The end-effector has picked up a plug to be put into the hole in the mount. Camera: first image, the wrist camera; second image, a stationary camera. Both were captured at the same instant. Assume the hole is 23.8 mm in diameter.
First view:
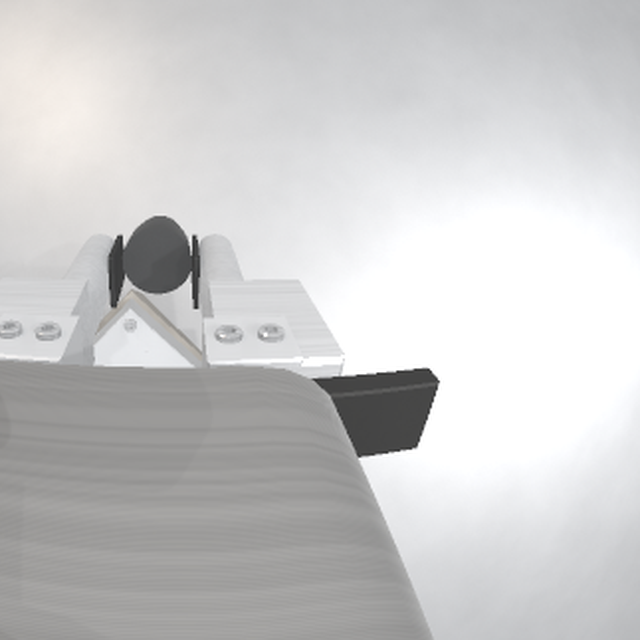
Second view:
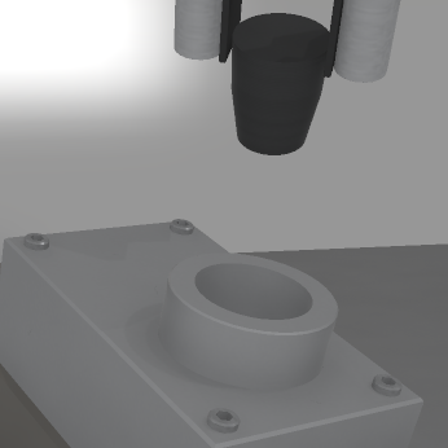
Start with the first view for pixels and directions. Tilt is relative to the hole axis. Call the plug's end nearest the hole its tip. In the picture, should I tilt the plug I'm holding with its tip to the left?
Yes
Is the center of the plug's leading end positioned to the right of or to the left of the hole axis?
left
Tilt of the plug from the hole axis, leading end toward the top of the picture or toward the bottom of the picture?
up
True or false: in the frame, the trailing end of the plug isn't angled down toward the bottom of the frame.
False
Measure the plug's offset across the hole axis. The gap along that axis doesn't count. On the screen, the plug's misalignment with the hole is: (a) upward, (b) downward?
(a) upward
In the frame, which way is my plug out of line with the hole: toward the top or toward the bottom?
top
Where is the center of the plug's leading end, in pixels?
[160, 237]
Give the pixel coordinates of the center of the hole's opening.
[186, 436]
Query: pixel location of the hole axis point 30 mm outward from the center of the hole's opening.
[193, 468]
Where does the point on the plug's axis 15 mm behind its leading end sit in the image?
[158, 249]
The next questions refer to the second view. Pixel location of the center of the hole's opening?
[253, 290]
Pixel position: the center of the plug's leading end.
[271, 135]
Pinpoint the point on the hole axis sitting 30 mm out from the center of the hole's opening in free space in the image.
[288, 145]
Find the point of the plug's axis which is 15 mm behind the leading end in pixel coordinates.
[276, 85]
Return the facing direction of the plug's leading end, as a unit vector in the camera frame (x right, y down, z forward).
[0.01, 0.69, 0.73]
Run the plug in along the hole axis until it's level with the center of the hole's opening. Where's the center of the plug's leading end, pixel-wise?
[268, 148]
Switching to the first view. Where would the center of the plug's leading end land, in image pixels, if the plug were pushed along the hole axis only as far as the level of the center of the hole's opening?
[160, 237]
